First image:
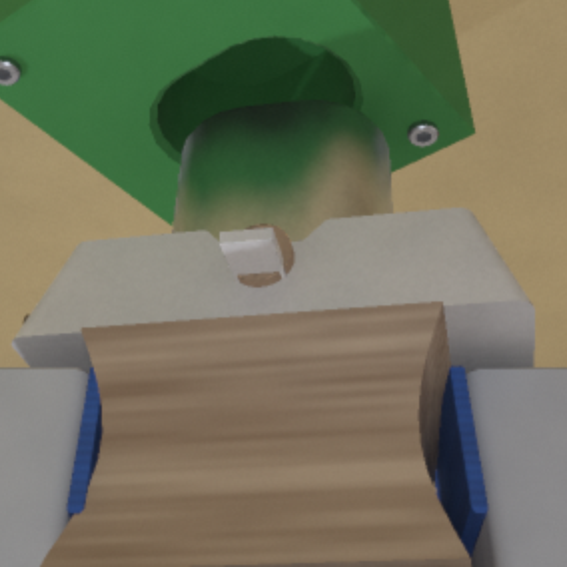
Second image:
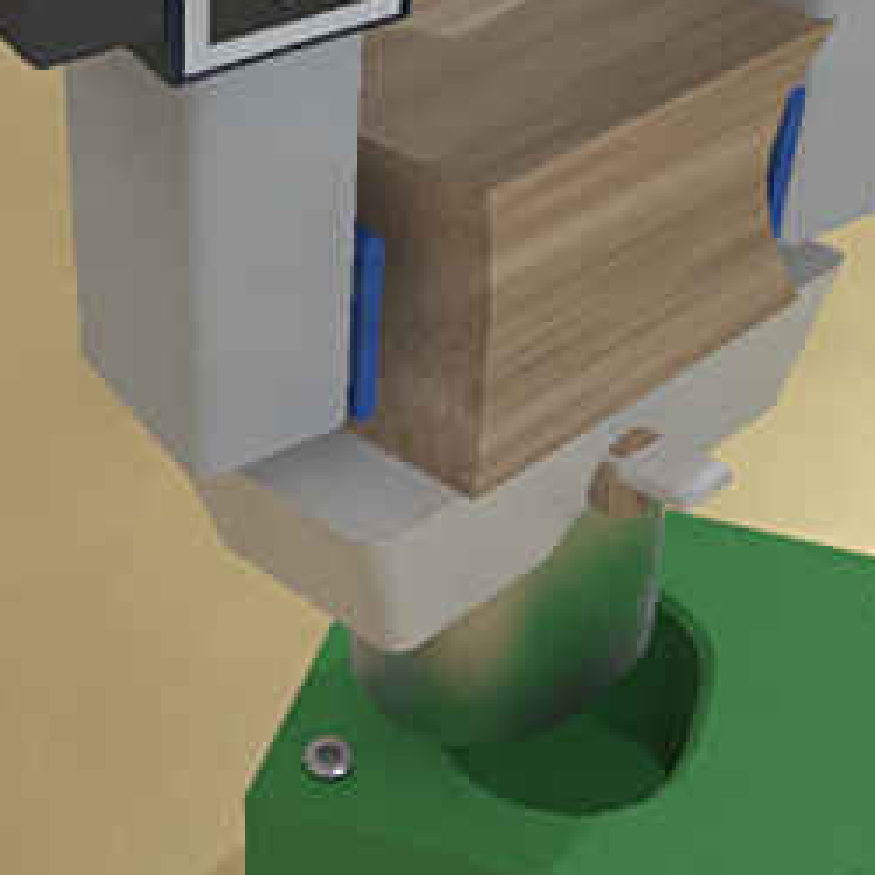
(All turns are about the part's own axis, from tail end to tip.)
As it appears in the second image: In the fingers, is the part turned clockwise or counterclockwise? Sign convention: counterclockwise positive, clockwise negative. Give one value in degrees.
11.2

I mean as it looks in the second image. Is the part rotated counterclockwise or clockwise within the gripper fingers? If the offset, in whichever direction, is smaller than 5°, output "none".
Counterclockwise

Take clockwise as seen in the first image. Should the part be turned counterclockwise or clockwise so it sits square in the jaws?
Clockwise

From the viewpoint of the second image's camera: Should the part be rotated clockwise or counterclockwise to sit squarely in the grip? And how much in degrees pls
Clockwise, 11.2°
